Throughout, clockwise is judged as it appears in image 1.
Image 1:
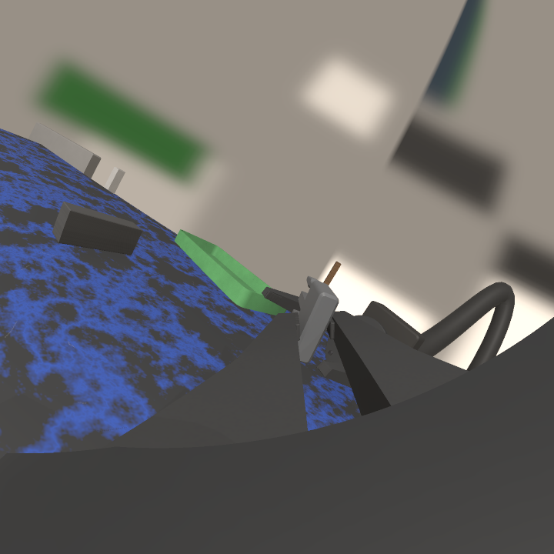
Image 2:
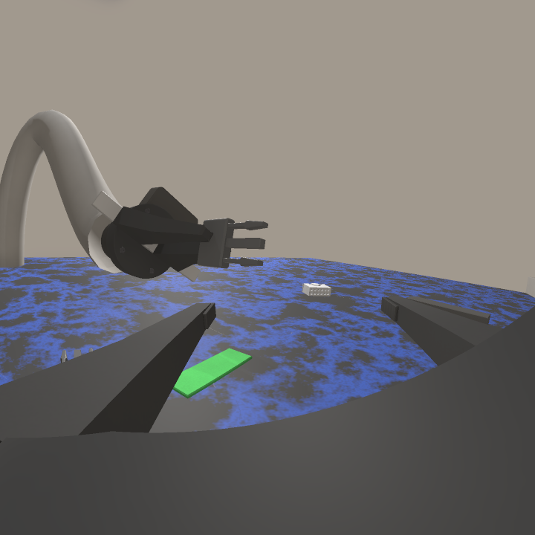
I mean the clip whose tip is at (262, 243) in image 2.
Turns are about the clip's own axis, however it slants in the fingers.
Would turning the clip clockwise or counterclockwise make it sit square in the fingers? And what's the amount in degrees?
24° counterclockwise

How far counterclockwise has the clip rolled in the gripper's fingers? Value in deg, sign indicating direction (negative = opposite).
-24

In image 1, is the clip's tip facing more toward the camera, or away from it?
away
